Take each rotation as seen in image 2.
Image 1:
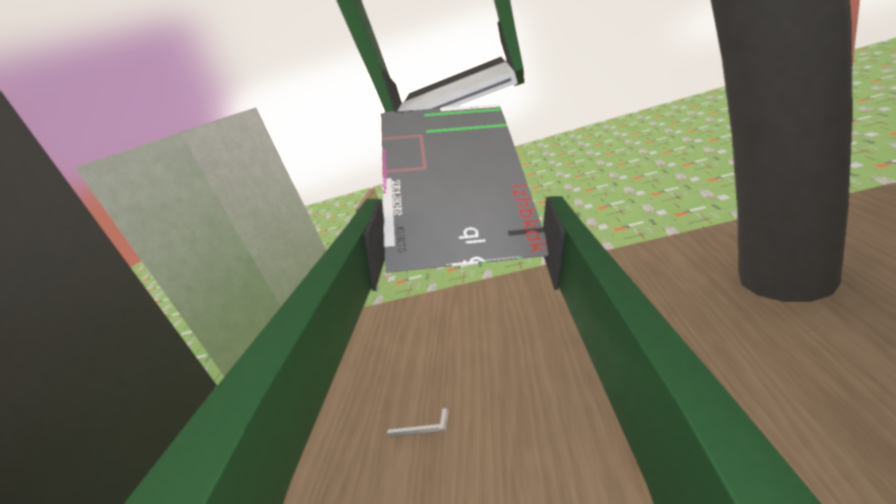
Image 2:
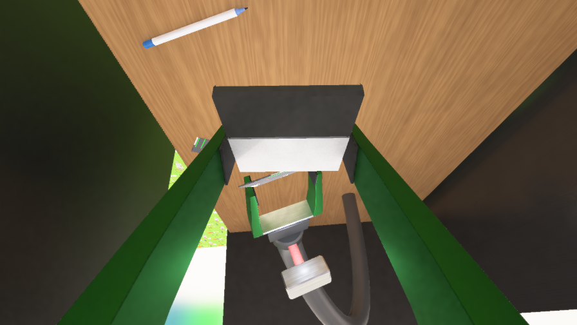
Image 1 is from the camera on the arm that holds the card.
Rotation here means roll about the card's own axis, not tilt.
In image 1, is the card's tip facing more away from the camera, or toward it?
Away

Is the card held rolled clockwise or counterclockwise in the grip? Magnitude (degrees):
Counterclockwise, 2 degrees
